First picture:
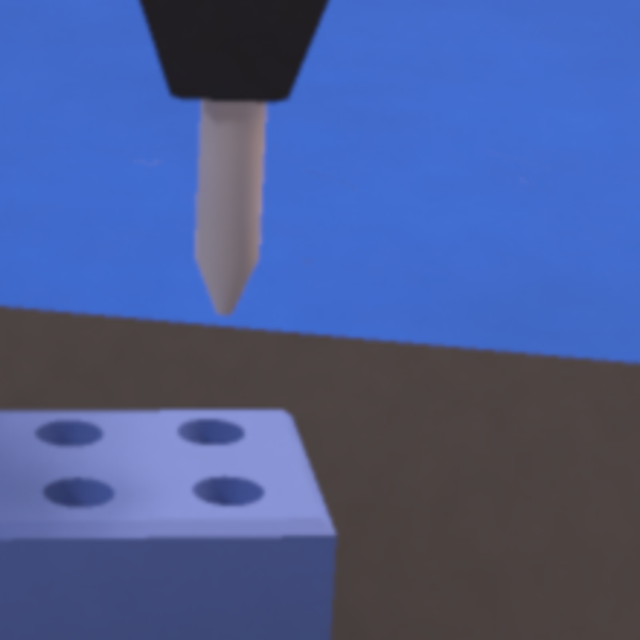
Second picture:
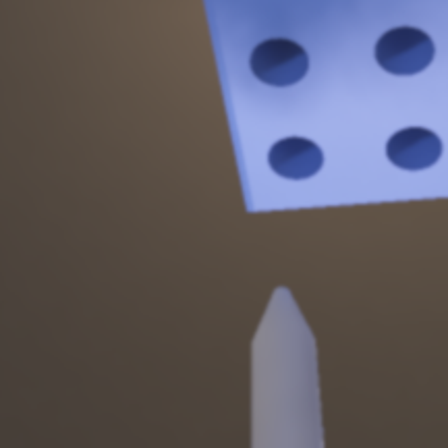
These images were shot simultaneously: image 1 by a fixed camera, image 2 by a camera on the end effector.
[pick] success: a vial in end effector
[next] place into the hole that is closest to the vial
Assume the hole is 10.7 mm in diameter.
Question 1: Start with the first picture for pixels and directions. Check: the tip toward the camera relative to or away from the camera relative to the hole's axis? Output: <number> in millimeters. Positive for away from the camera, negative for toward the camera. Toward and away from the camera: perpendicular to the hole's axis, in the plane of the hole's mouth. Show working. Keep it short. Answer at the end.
The first picture: tip at (224, 312), hole at (228, 491)
The second picture: tip at (281, 292), hole at (295, 158)
Let g be the gap along the axis, d the offset away from the first picture's camera, and s the offset to the right in the first picture
s ≈ -1.6 mm
In the first picture it looks 25.5 mm out along the axis: 0.91 g + 0.41 d = 25.5
In the second picture it looks -1.4 mm across the axis (right is positive): 1.0 d + 0.02 s = -1.4
Solving: g = 28.6 mm, d = -1.4 mm
Final answer: -1.4
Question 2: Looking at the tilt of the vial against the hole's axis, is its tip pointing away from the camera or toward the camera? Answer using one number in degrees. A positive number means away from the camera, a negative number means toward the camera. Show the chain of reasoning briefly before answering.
Tip at (224, 312)
30 mm back along its center line: (233, 108)
If it were straight, that would be at (232, 111)
The difference has a component of 4.7 px away from the camera
At about 1.92 px/mm, that's 4.7 / 1.92 = 2.4 mm
Its tail end leans asin(2.4 / 30) = 5° that way, so its tip points toward the camera
Final answer: -5
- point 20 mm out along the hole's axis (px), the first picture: (233, 365)
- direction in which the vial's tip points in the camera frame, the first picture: [-0.02, 0.97, 0.25]
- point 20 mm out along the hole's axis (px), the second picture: (292, 251)
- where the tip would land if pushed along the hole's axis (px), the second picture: (288, 151)
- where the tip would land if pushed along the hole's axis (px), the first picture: (217, 494)
